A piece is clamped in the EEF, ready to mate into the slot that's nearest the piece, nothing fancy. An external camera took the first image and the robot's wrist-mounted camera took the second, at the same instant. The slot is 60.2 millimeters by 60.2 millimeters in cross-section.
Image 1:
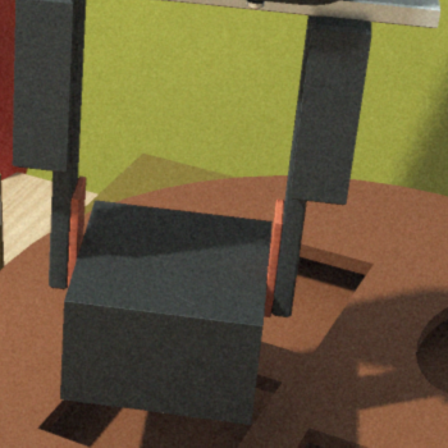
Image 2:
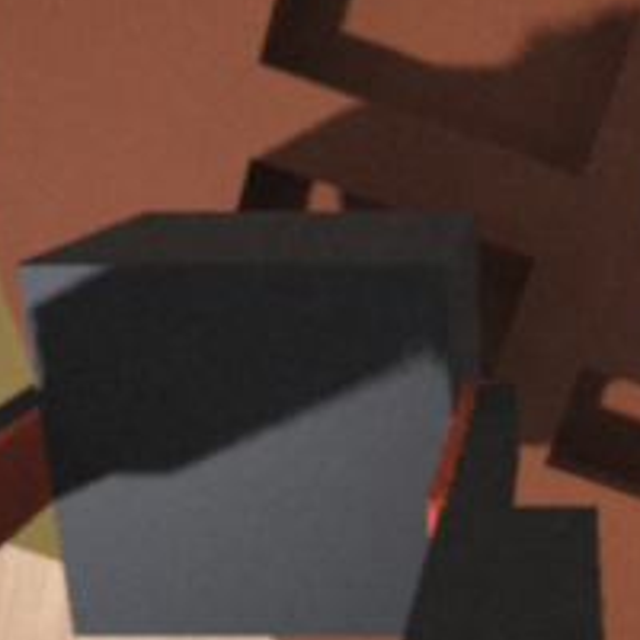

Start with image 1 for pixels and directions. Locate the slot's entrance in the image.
[162, 404]

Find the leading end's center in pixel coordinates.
[165, 354]

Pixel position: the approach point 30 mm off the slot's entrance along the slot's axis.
[164, 329]

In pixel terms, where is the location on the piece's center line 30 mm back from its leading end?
[171, 277]

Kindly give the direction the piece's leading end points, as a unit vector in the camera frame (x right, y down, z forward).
[-0.05, 0.88, 0.48]

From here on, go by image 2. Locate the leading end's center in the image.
[322, 366]

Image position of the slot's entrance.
[351, 341]

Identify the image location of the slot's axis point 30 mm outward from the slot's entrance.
[301, 399]

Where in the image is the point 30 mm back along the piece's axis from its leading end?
[266, 438]

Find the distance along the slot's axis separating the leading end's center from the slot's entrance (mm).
19.0 mm

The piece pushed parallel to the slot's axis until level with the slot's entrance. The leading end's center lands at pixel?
[352, 333]

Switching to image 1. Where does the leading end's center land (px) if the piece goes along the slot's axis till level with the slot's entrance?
[163, 401]

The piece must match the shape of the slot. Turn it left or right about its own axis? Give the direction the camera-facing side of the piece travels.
left

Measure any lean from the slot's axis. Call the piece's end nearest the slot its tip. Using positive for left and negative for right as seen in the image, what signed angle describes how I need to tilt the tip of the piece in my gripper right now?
-2°
